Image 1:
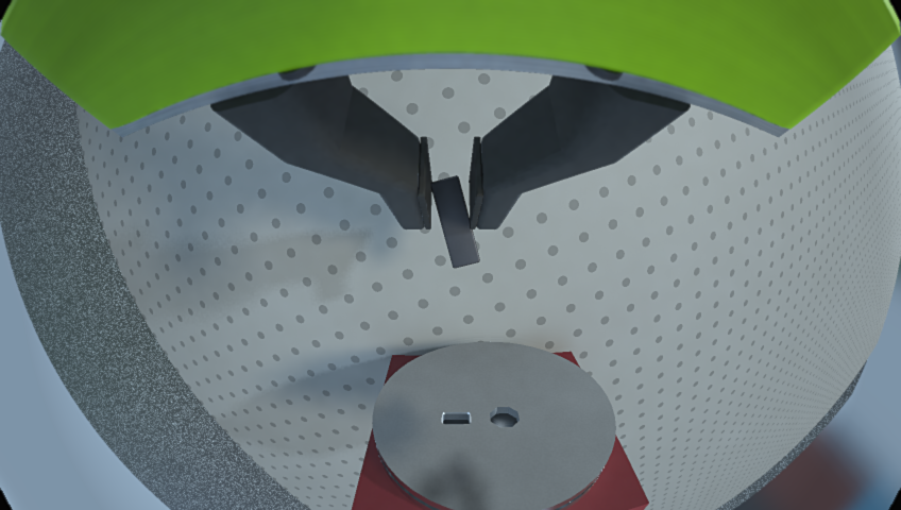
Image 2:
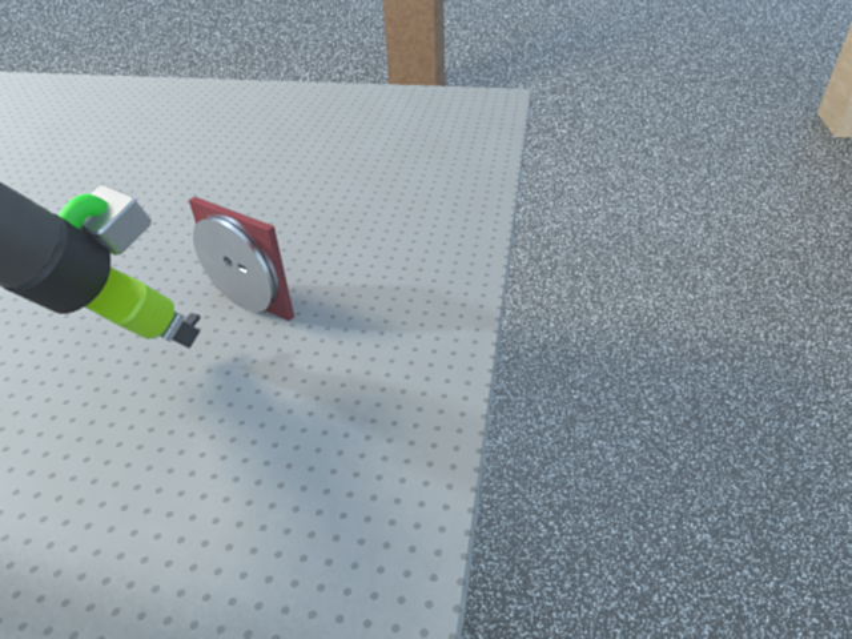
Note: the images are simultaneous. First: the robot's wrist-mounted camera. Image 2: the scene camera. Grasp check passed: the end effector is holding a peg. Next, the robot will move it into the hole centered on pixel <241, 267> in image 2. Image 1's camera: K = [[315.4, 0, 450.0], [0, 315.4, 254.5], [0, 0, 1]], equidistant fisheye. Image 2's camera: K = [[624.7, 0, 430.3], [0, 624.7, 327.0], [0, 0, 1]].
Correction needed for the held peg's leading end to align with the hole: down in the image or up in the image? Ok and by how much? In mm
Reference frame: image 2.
Up, 10.9 mm
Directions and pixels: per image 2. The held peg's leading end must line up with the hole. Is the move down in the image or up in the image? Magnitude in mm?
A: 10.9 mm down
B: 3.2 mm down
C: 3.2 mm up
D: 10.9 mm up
D
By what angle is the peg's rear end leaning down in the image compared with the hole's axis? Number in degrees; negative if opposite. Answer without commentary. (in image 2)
12
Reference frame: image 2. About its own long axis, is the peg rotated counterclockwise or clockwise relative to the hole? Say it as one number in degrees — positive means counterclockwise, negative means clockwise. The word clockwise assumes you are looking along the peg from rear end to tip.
0
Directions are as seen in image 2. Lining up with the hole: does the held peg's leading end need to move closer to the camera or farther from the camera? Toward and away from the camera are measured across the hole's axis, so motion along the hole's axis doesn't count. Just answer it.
Closer
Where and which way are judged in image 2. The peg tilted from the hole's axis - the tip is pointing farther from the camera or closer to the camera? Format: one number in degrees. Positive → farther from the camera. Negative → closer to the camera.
10
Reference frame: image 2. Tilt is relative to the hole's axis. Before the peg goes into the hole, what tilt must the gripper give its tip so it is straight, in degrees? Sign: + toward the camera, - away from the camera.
+10°
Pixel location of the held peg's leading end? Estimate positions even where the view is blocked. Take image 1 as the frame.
[466, 264]
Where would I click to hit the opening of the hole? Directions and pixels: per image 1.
[456, 418]
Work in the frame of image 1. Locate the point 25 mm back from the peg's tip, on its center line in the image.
[446, 188]
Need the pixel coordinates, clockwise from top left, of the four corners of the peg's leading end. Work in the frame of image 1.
[454, 265], [478, 259], [479, 262], [454, 268]
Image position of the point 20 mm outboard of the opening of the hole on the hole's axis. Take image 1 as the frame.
[457, 376]
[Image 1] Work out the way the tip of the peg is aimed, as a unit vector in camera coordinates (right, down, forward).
[0.26, 0.94, 0.23]
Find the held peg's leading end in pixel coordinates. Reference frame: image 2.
[196, 315]
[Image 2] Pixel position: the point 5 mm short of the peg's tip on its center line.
[192, 319]
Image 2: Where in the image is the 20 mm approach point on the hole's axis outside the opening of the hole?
[224, 279]
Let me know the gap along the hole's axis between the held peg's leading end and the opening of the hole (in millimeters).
52.9 mm
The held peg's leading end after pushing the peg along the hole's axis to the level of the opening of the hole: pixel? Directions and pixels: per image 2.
[243, 282]
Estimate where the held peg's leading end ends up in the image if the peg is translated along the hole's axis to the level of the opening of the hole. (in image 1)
[463, 388]
